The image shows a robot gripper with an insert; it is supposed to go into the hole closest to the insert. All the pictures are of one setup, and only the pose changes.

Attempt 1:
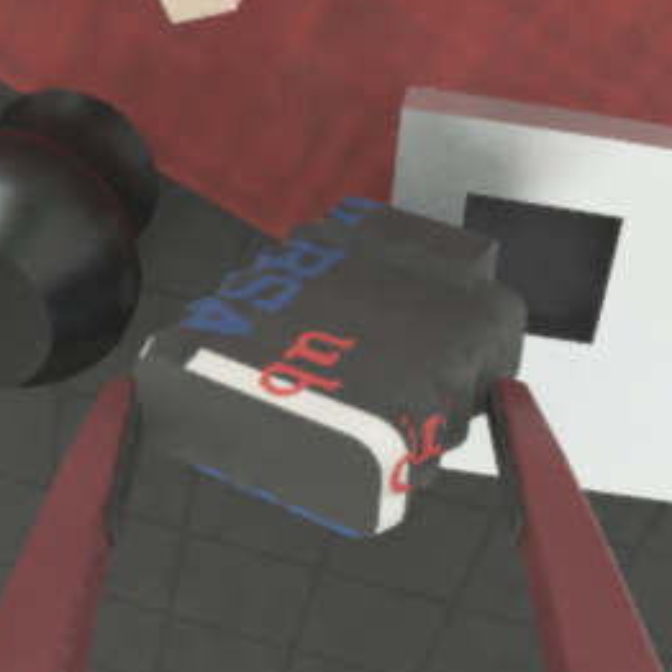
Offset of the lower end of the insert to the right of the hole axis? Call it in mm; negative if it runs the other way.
-17.1
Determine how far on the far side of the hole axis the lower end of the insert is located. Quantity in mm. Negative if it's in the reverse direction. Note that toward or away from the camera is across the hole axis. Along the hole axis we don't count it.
-1.7
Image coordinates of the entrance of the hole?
(533, 271)
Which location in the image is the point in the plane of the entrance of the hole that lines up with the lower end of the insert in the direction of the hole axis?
(426, 251)
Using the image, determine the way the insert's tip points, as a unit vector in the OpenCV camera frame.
[0.53, -0.48, 0.70]

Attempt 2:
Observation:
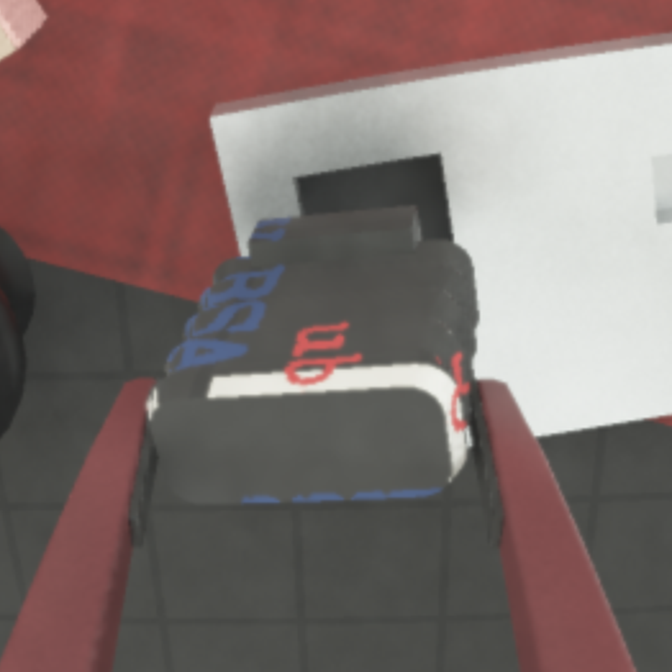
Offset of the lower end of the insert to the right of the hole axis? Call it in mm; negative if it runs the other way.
-5.0
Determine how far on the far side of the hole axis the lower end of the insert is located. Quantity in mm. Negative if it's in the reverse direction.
1.4
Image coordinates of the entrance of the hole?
(379, 233)
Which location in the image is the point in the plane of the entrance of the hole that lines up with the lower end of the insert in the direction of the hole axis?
(349, 243)
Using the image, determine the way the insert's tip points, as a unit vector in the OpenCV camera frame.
[0.16, -0.50, 0.85]

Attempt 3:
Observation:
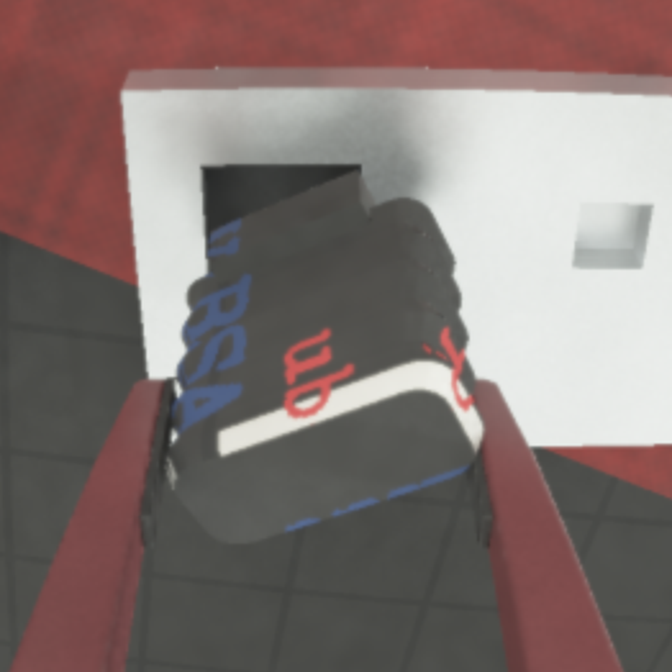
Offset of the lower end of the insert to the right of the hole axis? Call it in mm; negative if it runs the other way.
5.8
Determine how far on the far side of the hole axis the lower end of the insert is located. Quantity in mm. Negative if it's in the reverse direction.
-0.4
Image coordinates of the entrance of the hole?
(281, 234)
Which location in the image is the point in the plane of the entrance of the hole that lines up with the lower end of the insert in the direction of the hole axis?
(318, 233)
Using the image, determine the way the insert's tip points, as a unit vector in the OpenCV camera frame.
[-0.01, -0.64, 0.76]

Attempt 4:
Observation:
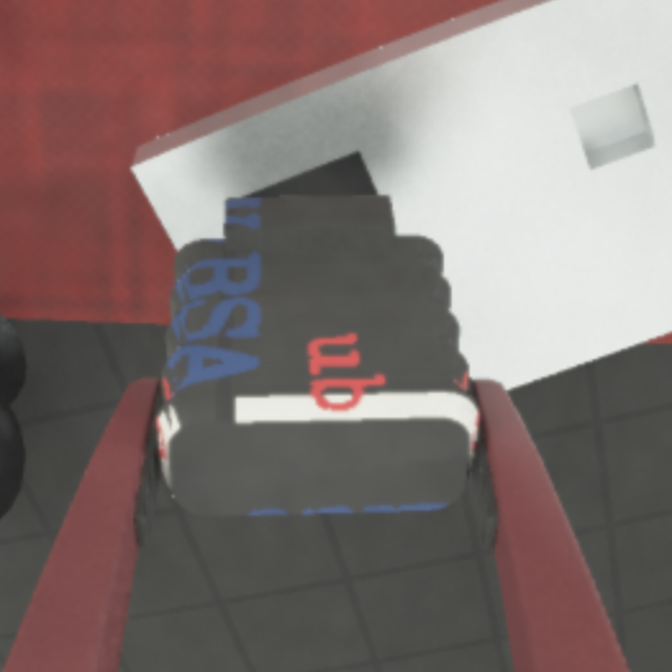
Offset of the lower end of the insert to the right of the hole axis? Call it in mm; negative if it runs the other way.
-2.0
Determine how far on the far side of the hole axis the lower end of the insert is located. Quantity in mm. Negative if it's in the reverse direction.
-6.6
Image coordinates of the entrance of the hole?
(319, 236)
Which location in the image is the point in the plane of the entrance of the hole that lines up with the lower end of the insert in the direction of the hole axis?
(307, 202)
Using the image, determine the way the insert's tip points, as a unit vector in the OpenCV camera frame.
[-0.04, -0.62, 0.78]
